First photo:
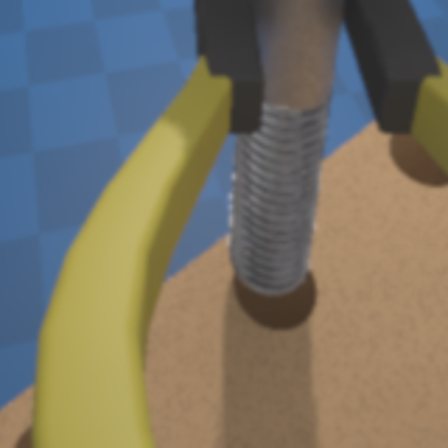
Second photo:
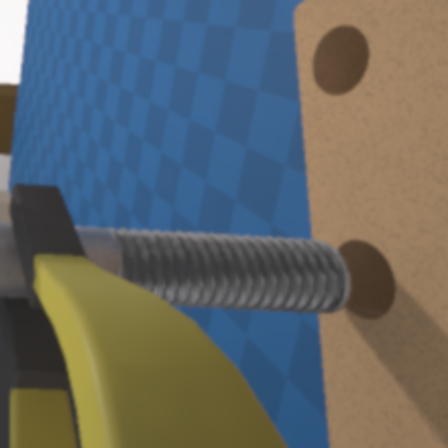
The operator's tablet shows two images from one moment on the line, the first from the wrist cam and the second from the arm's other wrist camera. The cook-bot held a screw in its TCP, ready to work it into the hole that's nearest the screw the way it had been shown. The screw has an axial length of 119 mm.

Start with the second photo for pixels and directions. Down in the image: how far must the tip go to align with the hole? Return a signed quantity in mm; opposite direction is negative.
0.1
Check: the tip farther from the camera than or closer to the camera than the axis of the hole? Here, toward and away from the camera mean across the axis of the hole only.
Farther
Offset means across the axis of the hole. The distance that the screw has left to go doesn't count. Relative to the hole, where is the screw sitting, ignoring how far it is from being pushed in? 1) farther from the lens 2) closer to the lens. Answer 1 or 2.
1
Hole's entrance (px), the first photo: [274, 284]
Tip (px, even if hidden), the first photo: [268, 255]
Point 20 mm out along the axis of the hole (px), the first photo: [280, 232]
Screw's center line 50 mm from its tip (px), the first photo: [282, 108]
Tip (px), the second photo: [324, 276]
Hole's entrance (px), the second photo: [360, 278]
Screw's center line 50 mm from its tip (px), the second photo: [144, 266]
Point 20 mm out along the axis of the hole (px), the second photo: [288, 274]
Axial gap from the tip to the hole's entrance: 7.8 mm
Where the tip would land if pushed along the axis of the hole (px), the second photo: [351, 277]
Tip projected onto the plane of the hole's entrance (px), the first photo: [266, 275]
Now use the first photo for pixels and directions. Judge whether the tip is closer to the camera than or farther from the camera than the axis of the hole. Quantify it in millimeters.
Farther, 1.8 mm
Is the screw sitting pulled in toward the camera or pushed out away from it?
Pushed out away from the camera, 1.8 mm.
